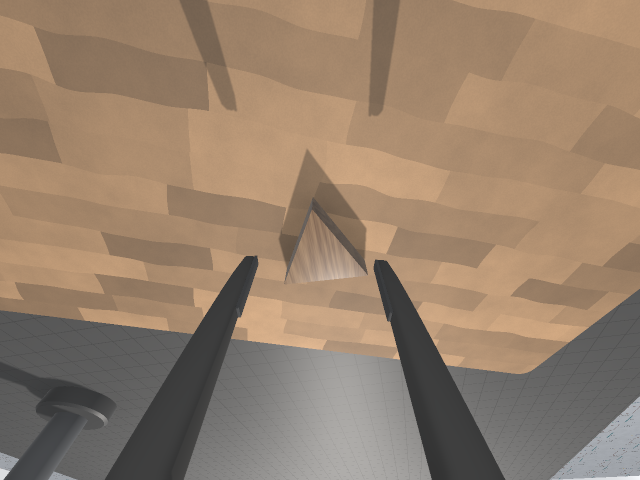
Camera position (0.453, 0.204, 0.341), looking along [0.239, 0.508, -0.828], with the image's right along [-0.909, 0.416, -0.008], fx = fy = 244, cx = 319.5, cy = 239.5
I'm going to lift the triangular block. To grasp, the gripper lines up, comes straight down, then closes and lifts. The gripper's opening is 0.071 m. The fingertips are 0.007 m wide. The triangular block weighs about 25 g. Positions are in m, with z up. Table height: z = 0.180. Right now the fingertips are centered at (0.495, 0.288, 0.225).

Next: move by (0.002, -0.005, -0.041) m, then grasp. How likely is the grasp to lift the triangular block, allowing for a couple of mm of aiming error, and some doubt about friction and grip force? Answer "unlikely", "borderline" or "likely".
borderline
